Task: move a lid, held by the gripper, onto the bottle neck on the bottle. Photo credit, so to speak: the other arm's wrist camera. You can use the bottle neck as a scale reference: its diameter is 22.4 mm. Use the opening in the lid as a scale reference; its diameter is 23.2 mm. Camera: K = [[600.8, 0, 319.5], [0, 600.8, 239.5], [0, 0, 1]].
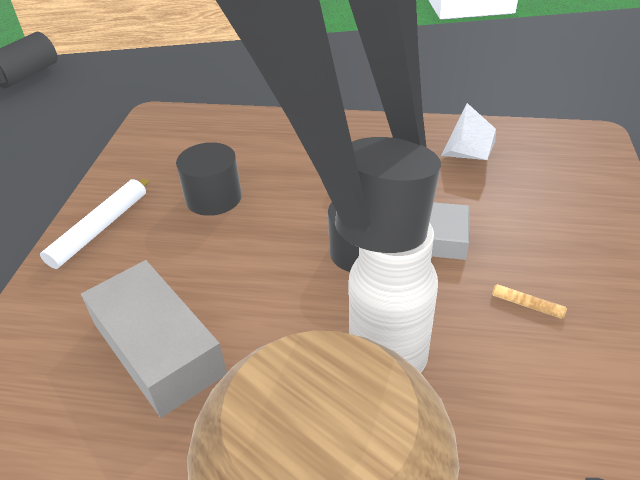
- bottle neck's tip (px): (396, 230)
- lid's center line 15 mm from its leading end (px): (387, 182)
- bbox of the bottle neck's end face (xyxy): [360, 207, 432, 256]
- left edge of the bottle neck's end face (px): (360, 229)
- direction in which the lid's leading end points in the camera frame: [-0.07, 0.83, 0.55]
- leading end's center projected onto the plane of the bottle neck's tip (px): (380, 234)
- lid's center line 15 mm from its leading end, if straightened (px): (382, 187)

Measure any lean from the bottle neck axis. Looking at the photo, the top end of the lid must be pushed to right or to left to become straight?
left

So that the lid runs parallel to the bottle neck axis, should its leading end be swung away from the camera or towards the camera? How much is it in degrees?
10° away

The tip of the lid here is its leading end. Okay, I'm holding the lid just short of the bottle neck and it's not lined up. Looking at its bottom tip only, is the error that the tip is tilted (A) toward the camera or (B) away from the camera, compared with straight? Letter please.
A

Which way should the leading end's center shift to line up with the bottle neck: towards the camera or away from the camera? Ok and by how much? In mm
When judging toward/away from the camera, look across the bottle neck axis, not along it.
2 mm away

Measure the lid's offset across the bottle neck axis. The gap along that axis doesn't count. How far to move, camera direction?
2 mm away from the camera.
